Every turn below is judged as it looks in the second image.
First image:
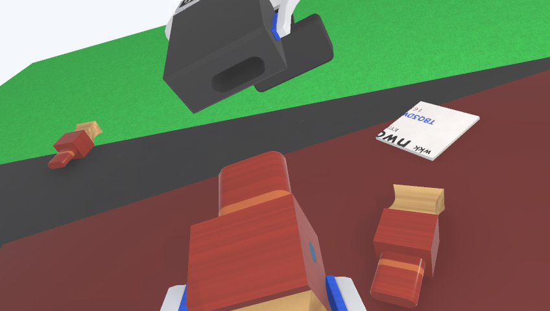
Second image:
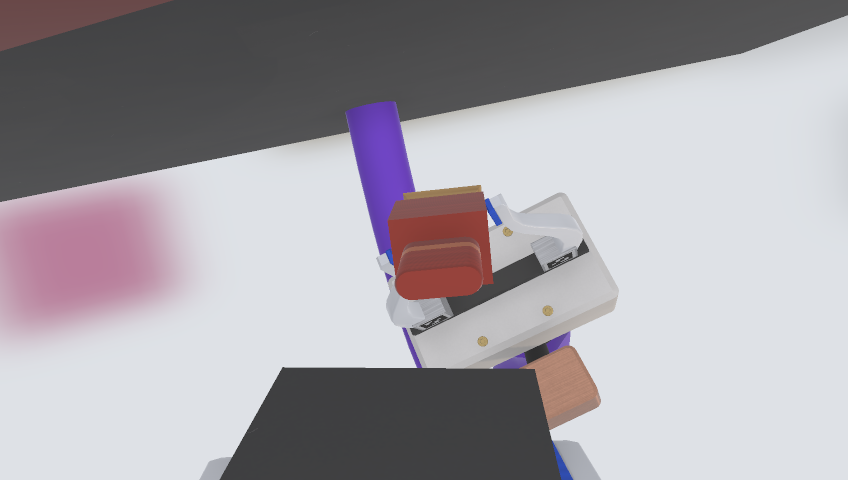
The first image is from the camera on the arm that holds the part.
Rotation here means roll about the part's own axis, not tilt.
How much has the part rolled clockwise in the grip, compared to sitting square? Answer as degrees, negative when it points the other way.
+22
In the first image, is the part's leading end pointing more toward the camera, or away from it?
Away
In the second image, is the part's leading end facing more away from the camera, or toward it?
Toward
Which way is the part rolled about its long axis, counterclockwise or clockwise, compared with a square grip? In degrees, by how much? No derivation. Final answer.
Clockwise, 22°
